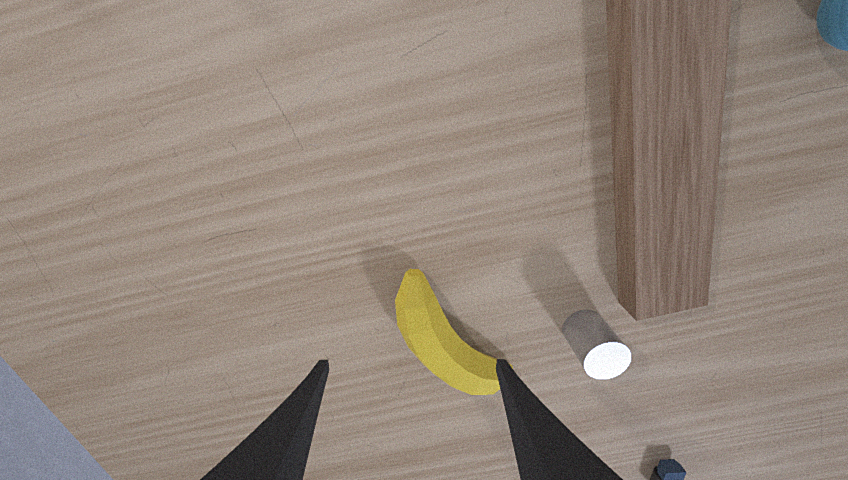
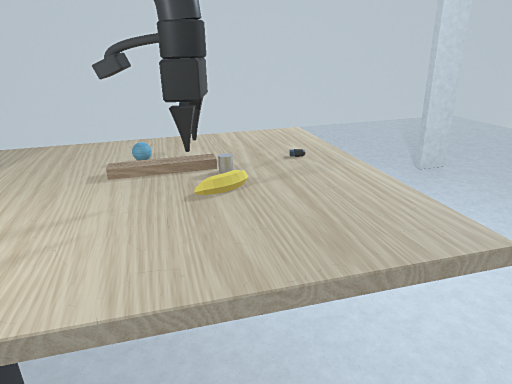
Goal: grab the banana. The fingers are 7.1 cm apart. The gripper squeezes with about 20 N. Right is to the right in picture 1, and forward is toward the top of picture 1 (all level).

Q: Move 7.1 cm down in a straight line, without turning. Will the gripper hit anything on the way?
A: No.
